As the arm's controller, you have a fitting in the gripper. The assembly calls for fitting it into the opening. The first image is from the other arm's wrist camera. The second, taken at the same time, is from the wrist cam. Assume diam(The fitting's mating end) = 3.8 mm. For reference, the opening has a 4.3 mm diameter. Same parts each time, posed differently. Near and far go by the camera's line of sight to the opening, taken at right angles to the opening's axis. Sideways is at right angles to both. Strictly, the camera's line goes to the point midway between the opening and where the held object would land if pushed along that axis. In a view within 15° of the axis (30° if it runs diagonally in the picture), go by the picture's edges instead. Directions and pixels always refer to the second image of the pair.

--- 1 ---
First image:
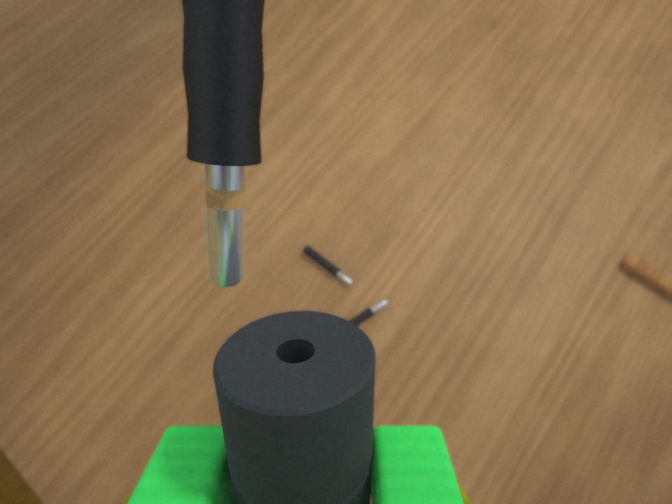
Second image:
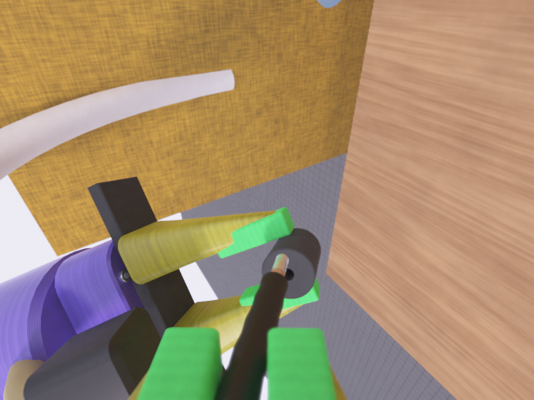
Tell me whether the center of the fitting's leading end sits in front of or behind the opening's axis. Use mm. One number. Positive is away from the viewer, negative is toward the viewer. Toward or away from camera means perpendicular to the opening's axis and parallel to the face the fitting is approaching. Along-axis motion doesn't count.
-7.5
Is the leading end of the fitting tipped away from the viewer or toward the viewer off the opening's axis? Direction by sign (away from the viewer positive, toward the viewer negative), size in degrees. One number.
-5
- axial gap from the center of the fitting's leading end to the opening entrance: 7.2 mm

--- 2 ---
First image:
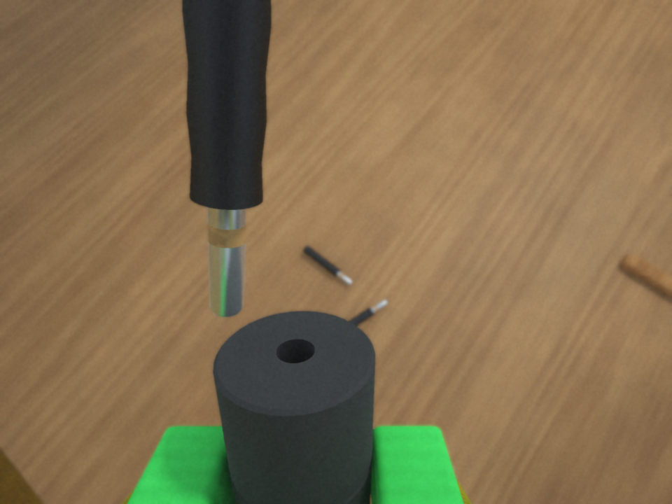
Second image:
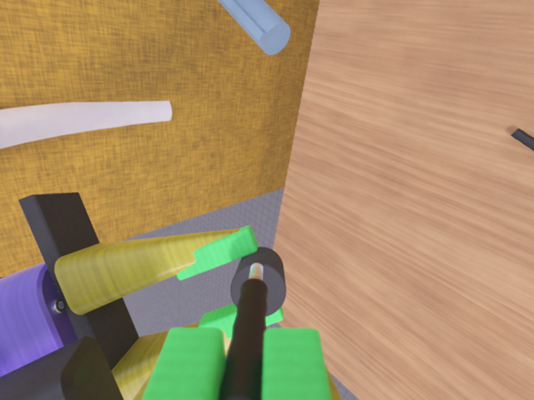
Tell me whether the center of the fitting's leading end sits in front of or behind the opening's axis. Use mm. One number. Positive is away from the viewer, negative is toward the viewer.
-8.3
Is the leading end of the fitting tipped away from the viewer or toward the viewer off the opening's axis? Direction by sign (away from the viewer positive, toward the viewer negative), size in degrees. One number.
-8
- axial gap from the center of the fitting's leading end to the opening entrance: 3.6 mm

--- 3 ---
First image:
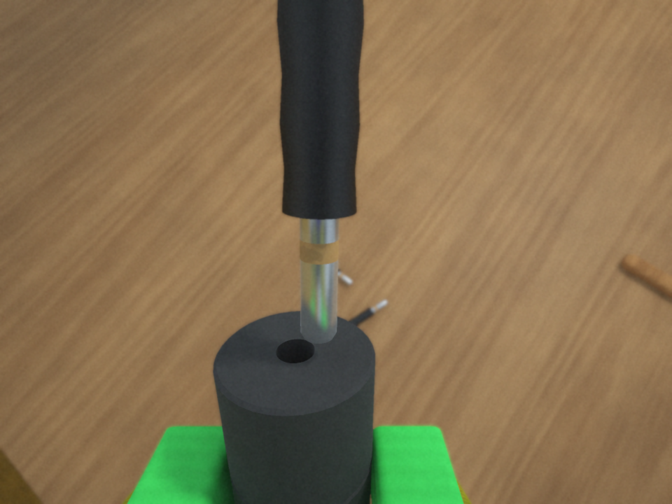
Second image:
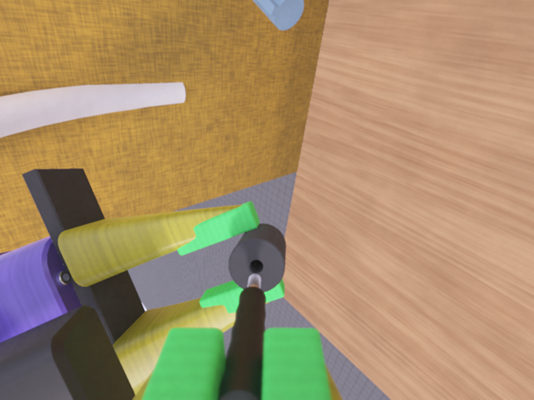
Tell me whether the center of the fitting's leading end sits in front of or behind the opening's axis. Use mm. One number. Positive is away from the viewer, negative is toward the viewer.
2.9
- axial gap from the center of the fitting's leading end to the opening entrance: 2.8 mm
